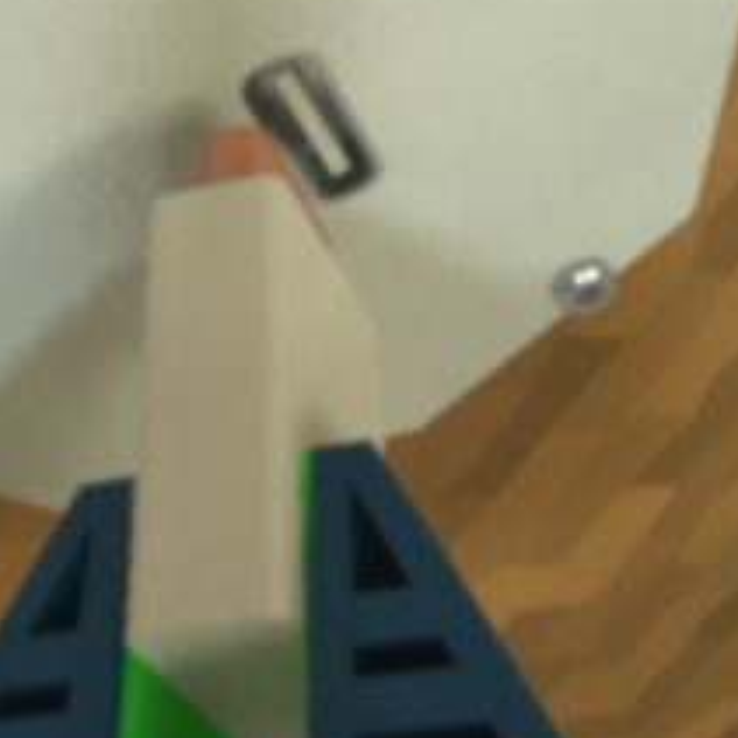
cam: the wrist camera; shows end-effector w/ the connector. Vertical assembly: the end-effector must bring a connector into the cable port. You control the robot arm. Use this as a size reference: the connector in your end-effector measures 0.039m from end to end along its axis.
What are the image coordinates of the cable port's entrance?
[315, 131]
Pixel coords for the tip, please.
[268, 190]
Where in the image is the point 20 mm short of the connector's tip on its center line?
[270, 416]
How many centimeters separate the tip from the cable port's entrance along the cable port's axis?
0.61 cm
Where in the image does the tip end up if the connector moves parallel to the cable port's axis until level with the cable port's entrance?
[251, 138]
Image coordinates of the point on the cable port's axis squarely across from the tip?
[334, 183]
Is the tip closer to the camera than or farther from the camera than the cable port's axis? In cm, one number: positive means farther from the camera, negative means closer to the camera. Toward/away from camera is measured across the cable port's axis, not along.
-0.22
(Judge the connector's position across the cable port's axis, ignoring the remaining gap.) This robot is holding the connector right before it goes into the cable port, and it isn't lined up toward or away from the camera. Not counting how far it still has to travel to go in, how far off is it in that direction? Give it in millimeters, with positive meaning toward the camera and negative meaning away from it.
+2.2 mm
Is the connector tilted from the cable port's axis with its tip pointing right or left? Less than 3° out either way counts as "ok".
right
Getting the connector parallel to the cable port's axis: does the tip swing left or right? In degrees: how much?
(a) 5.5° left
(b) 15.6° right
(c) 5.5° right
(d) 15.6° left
d
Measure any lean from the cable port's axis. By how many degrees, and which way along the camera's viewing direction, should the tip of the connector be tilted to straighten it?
2.3° away from the camera
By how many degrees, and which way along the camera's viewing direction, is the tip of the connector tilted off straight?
2.3° toward the camera
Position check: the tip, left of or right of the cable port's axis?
left
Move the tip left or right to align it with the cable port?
right
